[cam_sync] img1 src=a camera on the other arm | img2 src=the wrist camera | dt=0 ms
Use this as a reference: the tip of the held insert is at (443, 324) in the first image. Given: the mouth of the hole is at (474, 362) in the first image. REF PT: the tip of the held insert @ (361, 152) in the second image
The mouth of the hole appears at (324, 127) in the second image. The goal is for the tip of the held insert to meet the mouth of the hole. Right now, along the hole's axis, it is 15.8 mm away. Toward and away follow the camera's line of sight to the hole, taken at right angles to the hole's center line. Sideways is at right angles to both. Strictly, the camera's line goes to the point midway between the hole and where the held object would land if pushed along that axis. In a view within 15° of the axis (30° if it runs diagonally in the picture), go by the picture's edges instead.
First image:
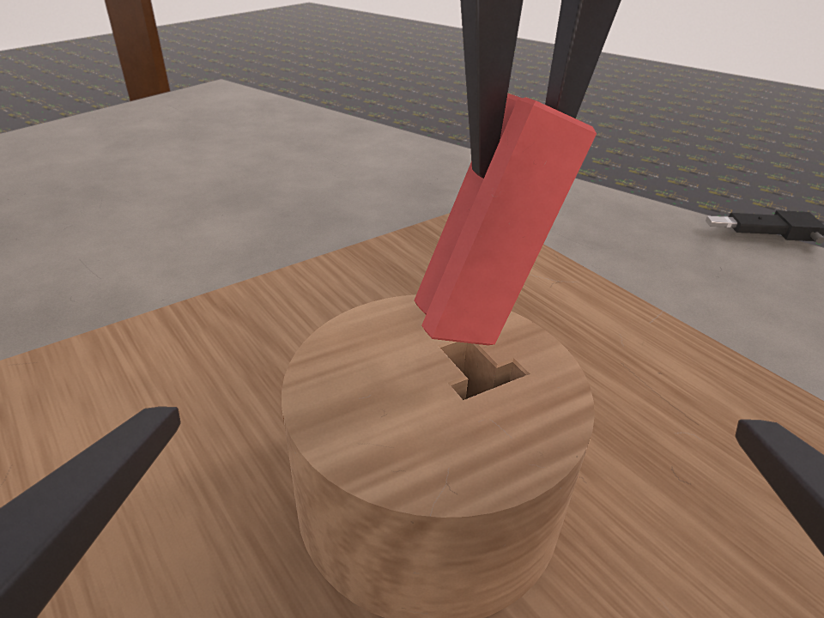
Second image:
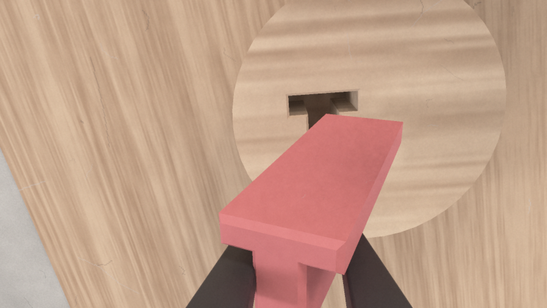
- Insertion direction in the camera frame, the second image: [0.01, -0.31, 0.95]
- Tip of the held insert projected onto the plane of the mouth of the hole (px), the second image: (352, 138)
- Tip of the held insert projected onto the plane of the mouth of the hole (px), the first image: (440, 363)

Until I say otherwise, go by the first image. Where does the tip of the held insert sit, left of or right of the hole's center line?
Left

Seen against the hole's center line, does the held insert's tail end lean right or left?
Right
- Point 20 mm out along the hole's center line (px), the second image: (331, 144)
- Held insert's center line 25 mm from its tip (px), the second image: (340, 185)
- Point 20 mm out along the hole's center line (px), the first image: (480, 312)

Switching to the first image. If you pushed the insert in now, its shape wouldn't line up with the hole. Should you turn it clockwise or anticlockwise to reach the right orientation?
Turn it anticlockwise.

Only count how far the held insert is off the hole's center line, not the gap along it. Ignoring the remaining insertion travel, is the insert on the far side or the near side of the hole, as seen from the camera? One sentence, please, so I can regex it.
It is on the near side.

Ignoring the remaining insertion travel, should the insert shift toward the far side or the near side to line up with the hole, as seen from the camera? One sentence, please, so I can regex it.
It should shift toward the far side.

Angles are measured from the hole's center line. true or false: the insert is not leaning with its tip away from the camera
true

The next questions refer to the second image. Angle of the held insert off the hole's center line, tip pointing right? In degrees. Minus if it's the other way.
23

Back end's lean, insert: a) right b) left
b
